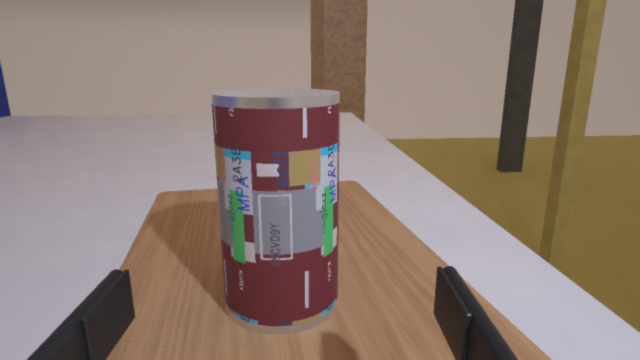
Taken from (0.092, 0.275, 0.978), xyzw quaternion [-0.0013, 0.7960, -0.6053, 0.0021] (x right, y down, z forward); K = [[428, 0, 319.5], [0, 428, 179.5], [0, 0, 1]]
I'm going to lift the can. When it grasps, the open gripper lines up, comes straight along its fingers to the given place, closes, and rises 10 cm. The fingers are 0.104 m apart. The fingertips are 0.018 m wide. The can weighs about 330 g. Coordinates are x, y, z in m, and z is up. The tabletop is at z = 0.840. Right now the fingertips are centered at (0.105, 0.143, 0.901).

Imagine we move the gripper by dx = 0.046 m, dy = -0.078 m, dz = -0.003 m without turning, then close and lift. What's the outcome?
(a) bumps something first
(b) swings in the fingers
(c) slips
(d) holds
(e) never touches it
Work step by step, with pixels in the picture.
Open fingertips: (108, 219) and (308, 217)
Their height above the table: 0.058 m
Way in: a finger hits the can at (308, 209).
Answer: a
